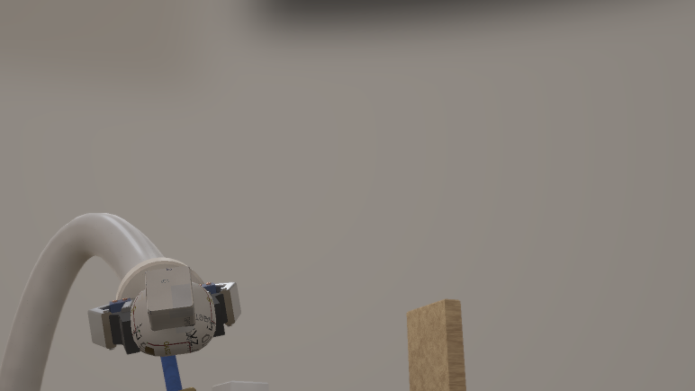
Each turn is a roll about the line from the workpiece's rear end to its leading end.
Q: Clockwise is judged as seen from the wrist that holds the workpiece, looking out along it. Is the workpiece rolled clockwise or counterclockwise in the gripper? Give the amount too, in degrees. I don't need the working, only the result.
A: 5° counterclockwise

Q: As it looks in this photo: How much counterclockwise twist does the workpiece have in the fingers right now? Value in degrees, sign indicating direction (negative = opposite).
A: -5
